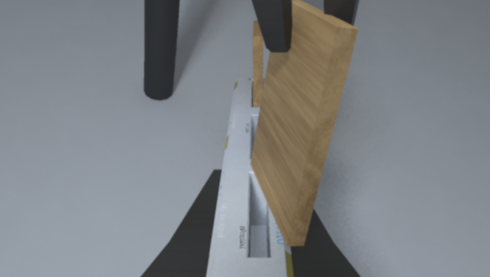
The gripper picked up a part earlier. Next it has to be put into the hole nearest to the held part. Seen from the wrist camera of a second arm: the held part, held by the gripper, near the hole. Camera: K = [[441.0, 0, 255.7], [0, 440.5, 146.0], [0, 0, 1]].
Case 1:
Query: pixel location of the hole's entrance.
(259, 207)
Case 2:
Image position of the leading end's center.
(273, 199)
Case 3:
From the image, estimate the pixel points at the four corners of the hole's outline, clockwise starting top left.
(250, 172), (266, 172), (270, 256), (248, 256)
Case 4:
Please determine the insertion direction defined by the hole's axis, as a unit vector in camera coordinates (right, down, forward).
[0.00, 0.90, 0.43]
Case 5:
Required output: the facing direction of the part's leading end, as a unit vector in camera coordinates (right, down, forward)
[-0.16, 0.90, 0.41]
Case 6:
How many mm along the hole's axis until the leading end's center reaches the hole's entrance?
2.5 mm
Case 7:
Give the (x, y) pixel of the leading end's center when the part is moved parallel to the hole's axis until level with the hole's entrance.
(273, 207)
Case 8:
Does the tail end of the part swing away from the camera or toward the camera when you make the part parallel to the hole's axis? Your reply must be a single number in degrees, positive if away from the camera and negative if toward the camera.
-0.6
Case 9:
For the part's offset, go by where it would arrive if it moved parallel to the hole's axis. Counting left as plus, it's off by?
-4.1 mm
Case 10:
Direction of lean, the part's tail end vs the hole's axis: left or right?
Right
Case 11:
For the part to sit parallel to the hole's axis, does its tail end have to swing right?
No
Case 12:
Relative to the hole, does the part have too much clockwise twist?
No.
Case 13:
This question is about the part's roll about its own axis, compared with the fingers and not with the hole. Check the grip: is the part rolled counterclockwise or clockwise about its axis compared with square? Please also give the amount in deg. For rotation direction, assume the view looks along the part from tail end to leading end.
32.1° counterclockwise
